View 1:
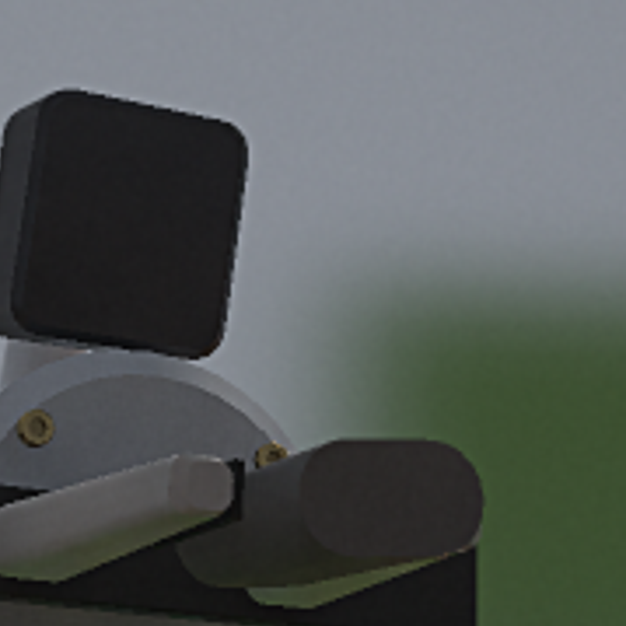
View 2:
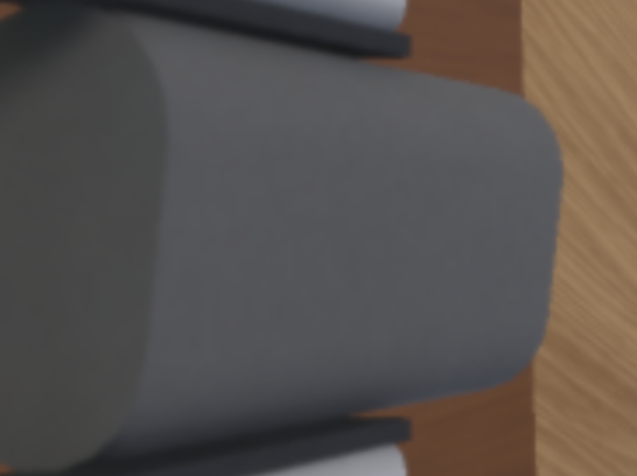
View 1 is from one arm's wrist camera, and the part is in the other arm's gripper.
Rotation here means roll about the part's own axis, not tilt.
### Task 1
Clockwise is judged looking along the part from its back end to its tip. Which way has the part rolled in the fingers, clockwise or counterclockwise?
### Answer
Clockwise

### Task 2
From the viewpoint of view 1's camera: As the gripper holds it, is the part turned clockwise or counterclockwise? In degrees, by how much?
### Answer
Counterclockwise, 6°

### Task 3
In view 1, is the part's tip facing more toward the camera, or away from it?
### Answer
Toward

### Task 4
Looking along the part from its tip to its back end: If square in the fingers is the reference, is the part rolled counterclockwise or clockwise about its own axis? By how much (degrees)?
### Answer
Counterclockwise, 6°

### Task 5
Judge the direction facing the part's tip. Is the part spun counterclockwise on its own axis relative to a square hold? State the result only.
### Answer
Yes
